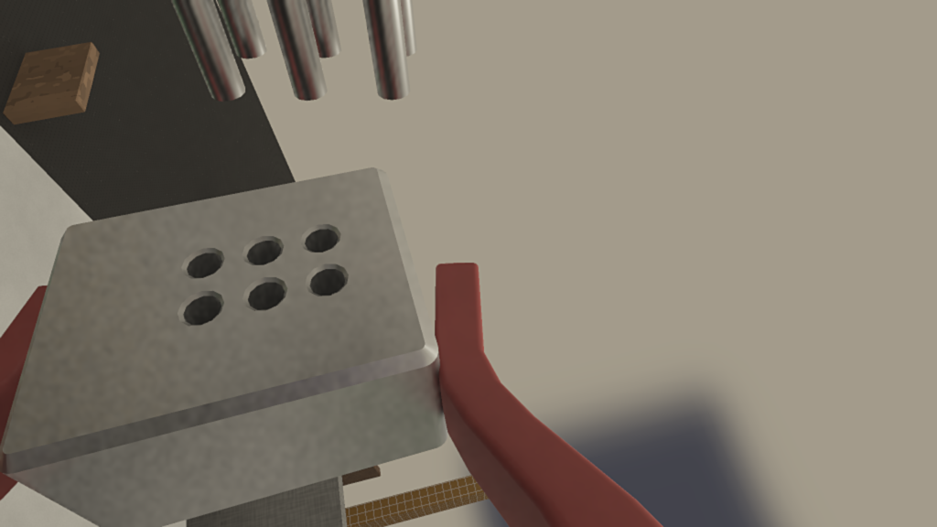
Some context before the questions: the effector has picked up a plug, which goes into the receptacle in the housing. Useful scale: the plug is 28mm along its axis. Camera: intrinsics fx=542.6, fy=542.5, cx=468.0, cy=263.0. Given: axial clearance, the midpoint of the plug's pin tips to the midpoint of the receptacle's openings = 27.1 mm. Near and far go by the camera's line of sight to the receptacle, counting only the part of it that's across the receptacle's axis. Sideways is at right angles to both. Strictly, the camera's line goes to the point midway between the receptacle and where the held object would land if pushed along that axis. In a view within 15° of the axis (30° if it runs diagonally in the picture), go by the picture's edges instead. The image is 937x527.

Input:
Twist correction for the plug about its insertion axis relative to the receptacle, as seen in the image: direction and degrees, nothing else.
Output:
counterclockwise 17°
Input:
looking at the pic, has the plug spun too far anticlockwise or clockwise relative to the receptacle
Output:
clockwise
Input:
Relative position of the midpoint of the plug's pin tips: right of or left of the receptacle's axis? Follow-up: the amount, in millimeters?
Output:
Right, 13.2 mm
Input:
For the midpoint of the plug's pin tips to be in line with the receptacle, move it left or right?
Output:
Left
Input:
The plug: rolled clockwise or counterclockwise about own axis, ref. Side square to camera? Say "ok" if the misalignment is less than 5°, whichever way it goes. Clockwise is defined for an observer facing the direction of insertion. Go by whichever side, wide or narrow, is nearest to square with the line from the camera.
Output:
Clockwise
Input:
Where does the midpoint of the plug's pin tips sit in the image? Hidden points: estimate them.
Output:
[319, 70]
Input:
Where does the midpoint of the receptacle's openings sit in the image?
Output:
[264, 271]
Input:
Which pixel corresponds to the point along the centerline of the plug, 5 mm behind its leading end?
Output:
[307, 20]
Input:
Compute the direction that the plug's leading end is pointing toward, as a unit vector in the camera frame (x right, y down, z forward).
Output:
[0.02, 0.66, 0.75]
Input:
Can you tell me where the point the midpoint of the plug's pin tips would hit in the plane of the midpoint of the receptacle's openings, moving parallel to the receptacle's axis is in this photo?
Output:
[363, 251]
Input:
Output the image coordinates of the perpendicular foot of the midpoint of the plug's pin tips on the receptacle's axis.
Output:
[179, 90]
